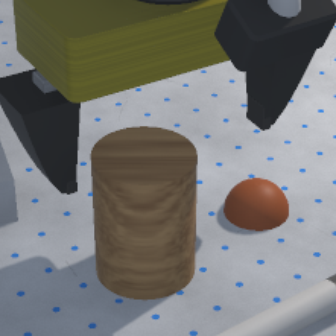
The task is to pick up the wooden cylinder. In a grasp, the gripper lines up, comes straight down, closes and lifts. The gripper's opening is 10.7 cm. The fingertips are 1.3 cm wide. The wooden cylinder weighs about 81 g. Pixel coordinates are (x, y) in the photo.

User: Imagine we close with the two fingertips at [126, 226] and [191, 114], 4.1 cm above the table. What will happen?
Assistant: A finger hits the wooden cylinder on the way in.
